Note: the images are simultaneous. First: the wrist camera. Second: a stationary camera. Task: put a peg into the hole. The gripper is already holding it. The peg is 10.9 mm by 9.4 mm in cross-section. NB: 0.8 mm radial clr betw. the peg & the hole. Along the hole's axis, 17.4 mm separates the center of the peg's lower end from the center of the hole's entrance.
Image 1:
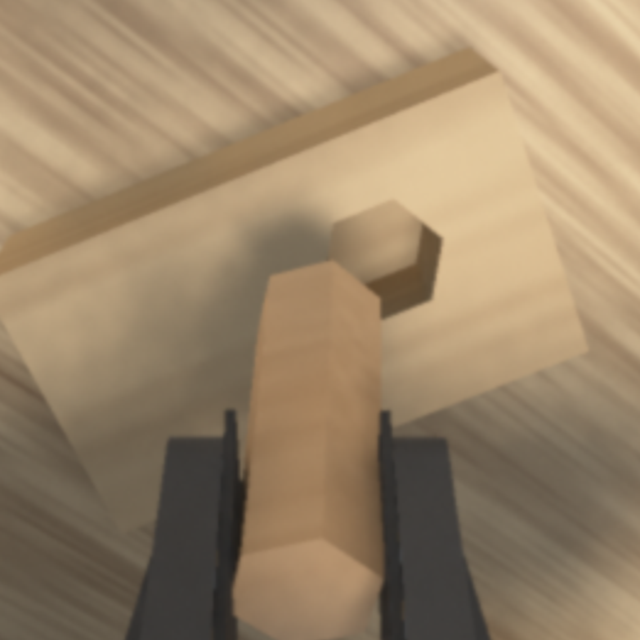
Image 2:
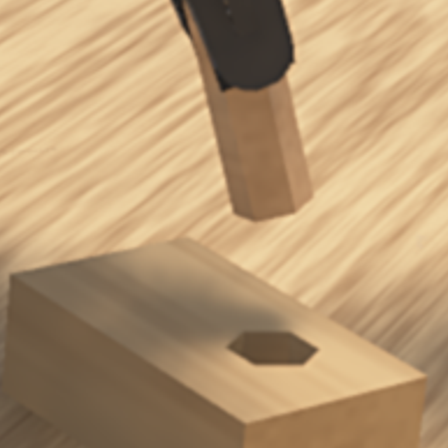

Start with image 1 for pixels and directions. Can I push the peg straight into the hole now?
No. Tilt the peg's rear end 9.0° right and 14.3° toward the camera, pivoting on its leading end. Roll it 4.0° counterclockwise, as seen from its rear end. Move the peg 7 mm right and 2 mm away from the camera. Then slide it straight in.
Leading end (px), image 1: (319, 313)
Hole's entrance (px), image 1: (383, 262)
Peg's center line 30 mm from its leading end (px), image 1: (306, 564)
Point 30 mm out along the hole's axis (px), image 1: (423, 370)
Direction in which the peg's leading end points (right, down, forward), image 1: [-0.02, -0.69, 0.72]
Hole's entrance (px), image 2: (273, 348)
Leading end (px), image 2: (273, 205)
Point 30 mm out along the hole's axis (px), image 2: (293, 137)
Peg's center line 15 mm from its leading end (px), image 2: (249, 101)
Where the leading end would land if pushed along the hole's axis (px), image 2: (262, 325)
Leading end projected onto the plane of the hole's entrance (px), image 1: (308, 257)
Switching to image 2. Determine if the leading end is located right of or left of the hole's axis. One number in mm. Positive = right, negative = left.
-2
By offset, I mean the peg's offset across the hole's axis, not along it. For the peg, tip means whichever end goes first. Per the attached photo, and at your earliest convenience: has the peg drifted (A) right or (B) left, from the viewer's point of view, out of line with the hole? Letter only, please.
B
